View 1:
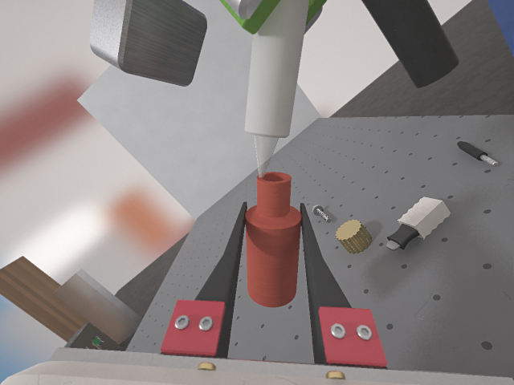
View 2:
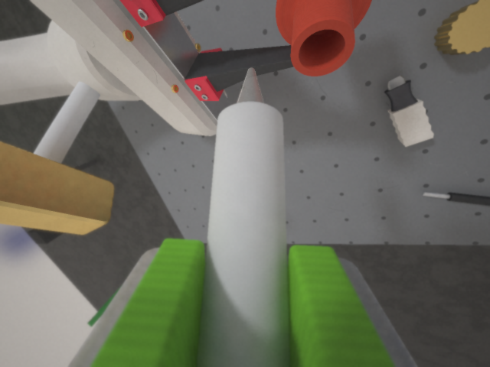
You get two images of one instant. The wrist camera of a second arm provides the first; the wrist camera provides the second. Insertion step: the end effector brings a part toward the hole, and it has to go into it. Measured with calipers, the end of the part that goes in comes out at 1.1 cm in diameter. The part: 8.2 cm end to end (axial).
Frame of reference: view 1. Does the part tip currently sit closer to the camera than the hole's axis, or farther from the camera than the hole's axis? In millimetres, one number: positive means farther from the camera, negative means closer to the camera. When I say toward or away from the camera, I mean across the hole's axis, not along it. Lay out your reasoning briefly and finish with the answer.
View 1: tip at [261, 176], hole at [273, 177]
View 2: tip at [251, 70], hole at [320, 51]
Let g be the gap along the axis, d the offset away from view 1's camera, and s the offset to the right in view 1
s ≈ -6.1 mm
In view 1 it looks 0.1 mm out along the axis: 0.94 g + 0.33 d + 0.01 s = 0.1
In view 2 it looks -20.9 mm across the axis (right is positive): 1.0 d + 0.08 s = -20.9
Solving: g = 7.3 mm, d = -20.4 mm
Answer: -20.4
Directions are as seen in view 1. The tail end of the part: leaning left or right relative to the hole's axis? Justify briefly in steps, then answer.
Tip at [261, 176]
50 mm back along its center line: [276, 52]
If it were straight, that would be at [261, 50]
The difference has a component of 15.0 px right
At about 2.63 px/mm, that's 15.0 / 2.63 = 5.7 mm
Its tail end leans asin(5.7 / 50) = 7° that way, so its tip points left
Answer: Right
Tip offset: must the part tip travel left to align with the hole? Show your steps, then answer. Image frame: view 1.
Tip at [261, 176], hole at [273, 177]
Gap along the axis ≈ 7.3 mm
Pushed straight in, it lands at [261, 191]
Its miss has a component of 12.1 px left
Scale that way ≈ 2.0 px/mm
Offset = 12.1 / 2.0 = 6.0 mm
Answer: No
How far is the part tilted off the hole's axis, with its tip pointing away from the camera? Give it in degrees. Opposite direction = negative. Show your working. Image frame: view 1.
If it were straight, the part would be seen about 71° from end-on
It's seen about 75° from end-on
Its tail end leans 75 - 71 = 4° farther from the camera, so its tip points closer to the camera
Answer: -4
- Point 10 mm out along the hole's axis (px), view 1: [274, 159]
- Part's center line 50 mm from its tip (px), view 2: [246, 227]
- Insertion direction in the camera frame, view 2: [0.16, -0.92, 0.36]
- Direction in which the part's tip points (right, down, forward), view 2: [0.05, -0.95, 0.30]
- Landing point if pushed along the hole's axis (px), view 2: [254, 54]
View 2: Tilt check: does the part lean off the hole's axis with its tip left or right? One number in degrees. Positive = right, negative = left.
-6
